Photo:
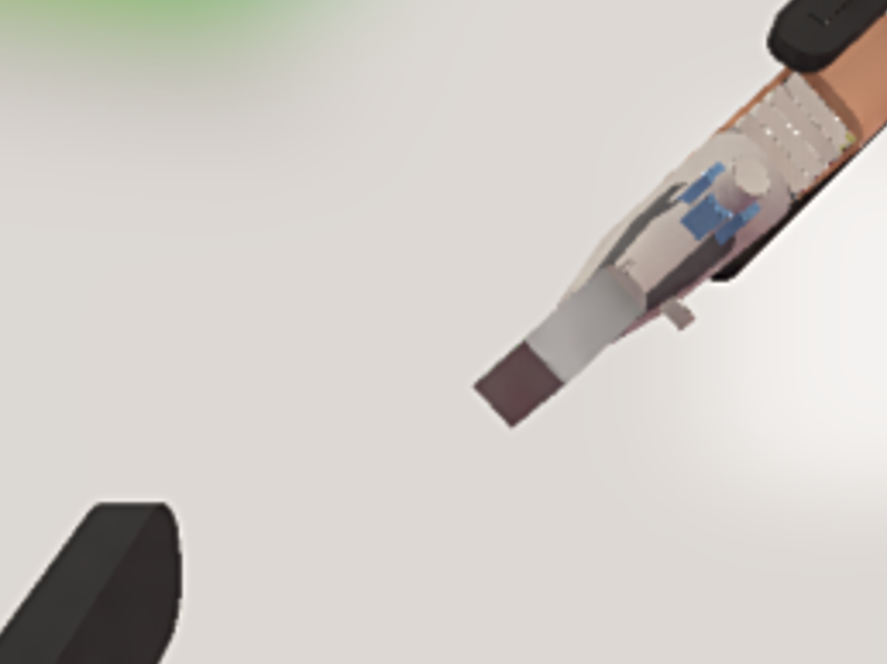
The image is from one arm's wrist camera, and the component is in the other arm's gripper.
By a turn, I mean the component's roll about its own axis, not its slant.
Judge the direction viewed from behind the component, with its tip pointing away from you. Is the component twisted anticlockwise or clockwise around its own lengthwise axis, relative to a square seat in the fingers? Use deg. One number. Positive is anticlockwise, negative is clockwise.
19

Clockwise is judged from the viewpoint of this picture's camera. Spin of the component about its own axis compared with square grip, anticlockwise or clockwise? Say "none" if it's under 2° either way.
clockwise

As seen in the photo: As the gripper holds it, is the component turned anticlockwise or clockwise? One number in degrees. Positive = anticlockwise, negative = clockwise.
-19
